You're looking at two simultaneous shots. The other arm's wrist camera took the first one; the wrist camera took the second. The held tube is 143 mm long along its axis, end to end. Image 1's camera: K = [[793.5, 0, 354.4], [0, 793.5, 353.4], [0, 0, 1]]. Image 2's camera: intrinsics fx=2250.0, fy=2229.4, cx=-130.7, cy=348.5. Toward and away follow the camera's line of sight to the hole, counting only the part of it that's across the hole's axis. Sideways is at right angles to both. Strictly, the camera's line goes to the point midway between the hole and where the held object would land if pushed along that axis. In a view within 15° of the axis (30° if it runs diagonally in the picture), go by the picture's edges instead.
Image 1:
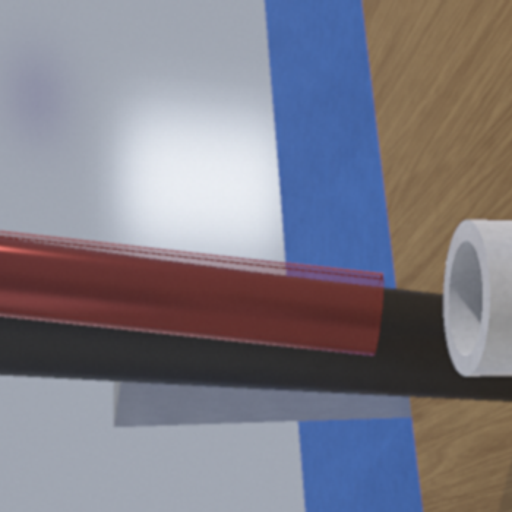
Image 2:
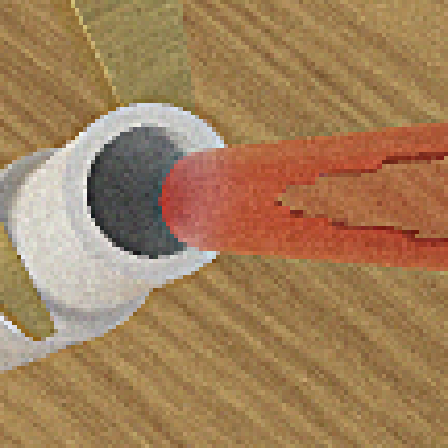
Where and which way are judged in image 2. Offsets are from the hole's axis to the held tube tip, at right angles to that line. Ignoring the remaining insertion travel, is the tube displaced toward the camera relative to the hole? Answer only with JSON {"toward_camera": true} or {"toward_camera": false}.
{"toward_camera": false}

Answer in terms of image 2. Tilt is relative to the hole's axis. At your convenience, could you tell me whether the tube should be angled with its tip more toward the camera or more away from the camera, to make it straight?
Toward

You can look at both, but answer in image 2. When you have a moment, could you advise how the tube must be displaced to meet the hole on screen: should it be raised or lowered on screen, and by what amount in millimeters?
Raised, 3.7 mm

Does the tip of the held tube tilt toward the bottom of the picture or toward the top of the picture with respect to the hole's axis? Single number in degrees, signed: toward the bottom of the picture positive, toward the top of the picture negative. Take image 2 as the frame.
-6

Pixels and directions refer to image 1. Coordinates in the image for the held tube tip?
(377, 314)

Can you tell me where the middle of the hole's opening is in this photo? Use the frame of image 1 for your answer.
(464, 298)

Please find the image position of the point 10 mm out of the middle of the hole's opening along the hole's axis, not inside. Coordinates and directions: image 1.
(383, 298)

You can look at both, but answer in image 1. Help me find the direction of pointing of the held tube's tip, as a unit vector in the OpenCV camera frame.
[0.99, 0.11, 0.06]

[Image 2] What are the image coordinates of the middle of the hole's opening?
(152, 191)

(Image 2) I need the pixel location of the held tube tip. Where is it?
(211, 200)

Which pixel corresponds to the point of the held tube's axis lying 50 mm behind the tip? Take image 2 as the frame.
(359, 198)

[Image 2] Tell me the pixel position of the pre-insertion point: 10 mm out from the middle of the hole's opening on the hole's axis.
(177, 176)

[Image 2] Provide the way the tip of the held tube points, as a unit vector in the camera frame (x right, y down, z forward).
[-0.07, -0.06, 1.00]

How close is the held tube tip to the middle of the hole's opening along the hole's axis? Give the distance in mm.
10.0 mm

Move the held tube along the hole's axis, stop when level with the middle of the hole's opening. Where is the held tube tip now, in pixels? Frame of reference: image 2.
(185, 214)

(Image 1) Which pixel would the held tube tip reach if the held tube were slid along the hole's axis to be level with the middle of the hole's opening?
(455, 314)

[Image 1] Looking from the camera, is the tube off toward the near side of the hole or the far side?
Far side

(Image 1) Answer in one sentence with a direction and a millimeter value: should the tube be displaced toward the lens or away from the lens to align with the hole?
It should be displaced 3.6 mm toward the lens.
